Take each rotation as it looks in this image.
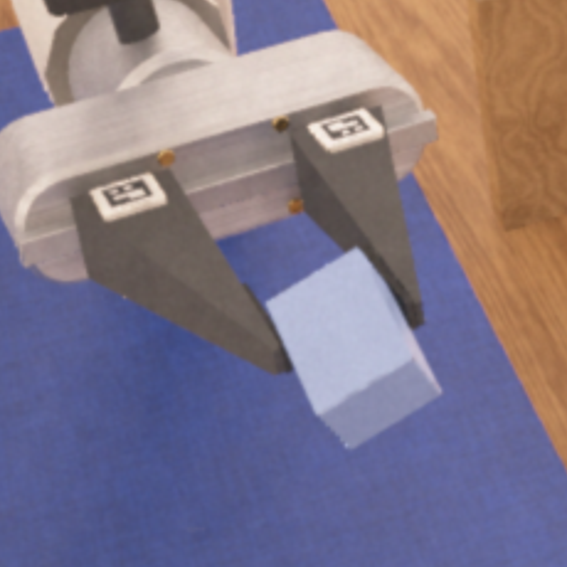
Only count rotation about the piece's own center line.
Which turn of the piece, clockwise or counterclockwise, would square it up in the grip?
Clockwise
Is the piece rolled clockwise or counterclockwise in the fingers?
Counterclockwise
